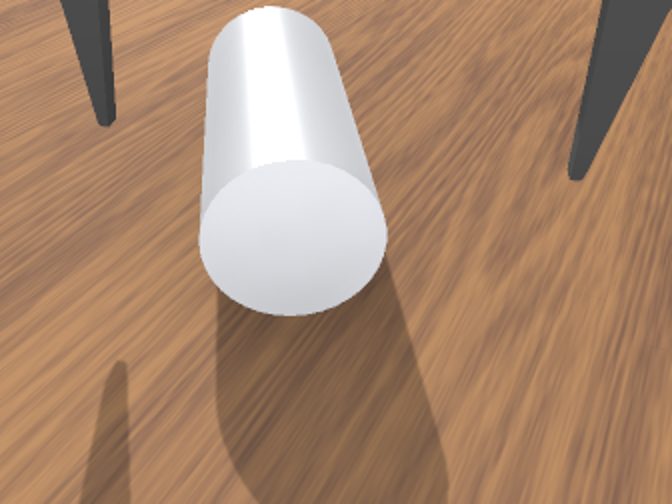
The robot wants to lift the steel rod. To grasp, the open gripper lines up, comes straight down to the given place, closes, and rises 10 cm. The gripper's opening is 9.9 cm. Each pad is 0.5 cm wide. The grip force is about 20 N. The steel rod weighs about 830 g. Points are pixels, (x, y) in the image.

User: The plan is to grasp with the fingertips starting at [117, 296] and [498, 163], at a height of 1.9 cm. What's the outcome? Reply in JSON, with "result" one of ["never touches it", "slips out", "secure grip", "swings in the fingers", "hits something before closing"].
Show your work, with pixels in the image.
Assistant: Way in: clear.
The fingers overlap it by 1.9 cm from their tips.
They meet a corner or a slope.
That's too steep for friction to hold.
Answer: {"result": "slips out"}
